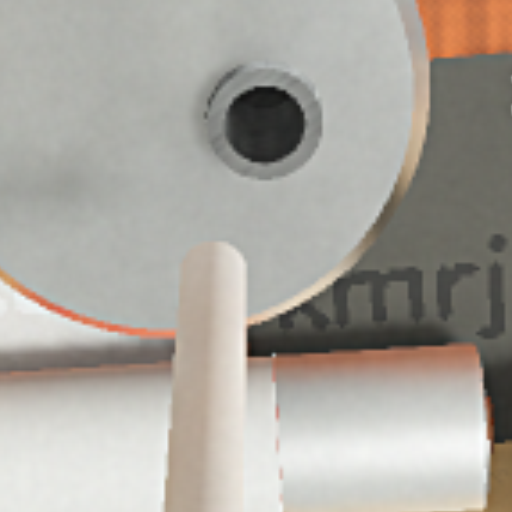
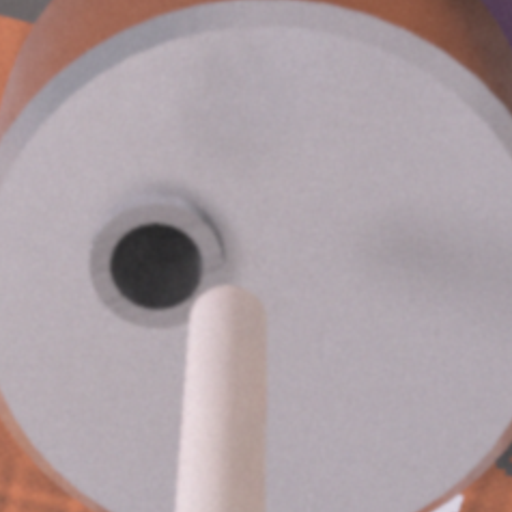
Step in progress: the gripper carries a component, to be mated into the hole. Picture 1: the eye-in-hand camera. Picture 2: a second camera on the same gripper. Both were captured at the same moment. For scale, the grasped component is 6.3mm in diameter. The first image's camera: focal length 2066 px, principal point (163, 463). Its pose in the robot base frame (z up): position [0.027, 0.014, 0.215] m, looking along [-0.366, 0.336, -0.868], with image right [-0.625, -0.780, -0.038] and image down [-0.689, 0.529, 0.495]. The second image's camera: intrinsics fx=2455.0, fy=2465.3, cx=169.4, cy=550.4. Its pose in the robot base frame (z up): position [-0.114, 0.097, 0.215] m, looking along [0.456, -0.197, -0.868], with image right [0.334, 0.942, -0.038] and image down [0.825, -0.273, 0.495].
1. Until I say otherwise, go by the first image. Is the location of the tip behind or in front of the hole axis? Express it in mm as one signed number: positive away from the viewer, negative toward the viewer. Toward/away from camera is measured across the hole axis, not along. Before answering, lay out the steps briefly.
The first image: tip at (213, 270), hole at (264, 124)
The second image: tip at (228, 321), hole at (156, 266)
Let g be the gap along the axis, d the offset away from the first image's camera, and s the offset to the right in the first image
s ≈ -4.9 mm
In the first image it looks 13.8 mm out along the axis: 0.35 g + 0.94 d + 0.03 s = 13.8
In the second image it looks 3.7 mm out along the axis: 0.39 g - 0.89 d - 0.21 s = 3.7
Solving: g = 22.0 mm, d = 6.6 mm
Answer: 6.6
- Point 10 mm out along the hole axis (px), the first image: (265, 160)
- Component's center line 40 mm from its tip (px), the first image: (204, 479)
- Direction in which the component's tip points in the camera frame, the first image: [0.04, -0.50, 0.87]
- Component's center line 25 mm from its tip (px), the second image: (222, 464)
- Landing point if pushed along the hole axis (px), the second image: (232, 219)
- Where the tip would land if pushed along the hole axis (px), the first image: (216, 184)
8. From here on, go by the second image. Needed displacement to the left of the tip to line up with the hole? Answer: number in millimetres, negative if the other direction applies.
6.5
